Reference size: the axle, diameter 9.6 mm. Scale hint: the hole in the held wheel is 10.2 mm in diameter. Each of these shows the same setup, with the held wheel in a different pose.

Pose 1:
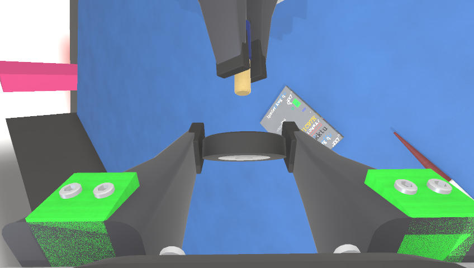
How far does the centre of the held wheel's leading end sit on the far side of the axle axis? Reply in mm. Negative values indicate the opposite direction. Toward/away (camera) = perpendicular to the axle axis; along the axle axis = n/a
0.0
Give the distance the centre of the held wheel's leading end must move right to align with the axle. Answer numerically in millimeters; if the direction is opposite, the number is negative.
0.0
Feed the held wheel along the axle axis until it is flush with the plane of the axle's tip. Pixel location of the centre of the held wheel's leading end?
[242, 93]

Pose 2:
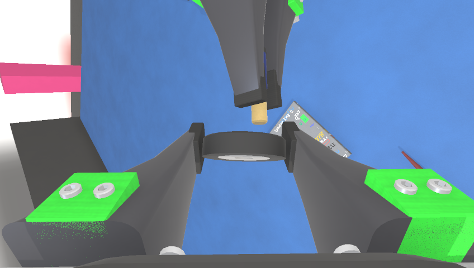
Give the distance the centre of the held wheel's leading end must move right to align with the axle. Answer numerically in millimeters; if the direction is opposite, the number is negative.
9.3
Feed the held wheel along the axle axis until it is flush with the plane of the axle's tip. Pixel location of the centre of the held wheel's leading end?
[243, 120]

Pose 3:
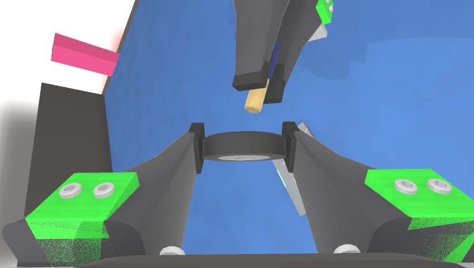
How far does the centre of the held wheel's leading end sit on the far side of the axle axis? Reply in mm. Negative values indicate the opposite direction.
4.1
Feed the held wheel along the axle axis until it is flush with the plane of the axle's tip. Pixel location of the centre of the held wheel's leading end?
[251, 112]

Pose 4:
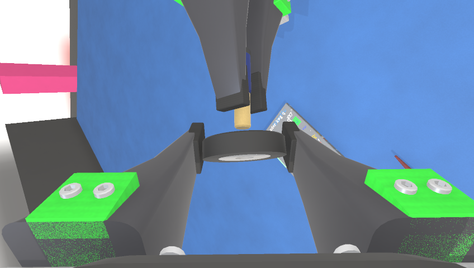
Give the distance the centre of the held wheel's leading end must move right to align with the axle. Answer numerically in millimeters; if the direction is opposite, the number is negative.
-0.2
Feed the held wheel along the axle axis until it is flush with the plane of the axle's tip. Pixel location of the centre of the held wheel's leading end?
[242, 126]

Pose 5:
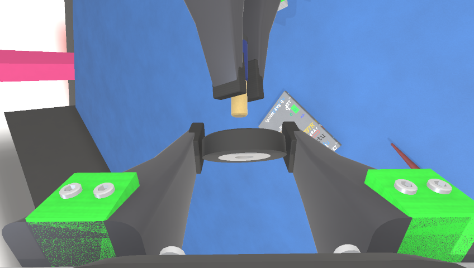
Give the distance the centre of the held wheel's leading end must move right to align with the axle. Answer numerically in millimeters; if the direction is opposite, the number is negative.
-2.1
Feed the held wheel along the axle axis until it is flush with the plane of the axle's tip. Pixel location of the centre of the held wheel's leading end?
[243, 114]
